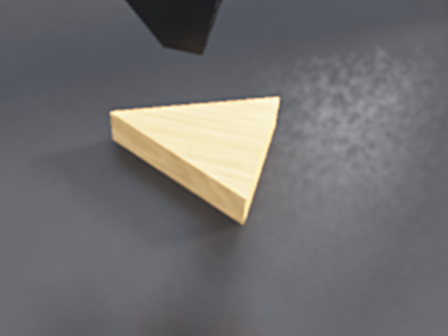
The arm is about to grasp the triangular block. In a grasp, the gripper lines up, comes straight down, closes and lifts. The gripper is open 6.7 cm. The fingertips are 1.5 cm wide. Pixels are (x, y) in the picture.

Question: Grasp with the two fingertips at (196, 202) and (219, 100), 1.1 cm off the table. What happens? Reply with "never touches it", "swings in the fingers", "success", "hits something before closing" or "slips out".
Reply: success
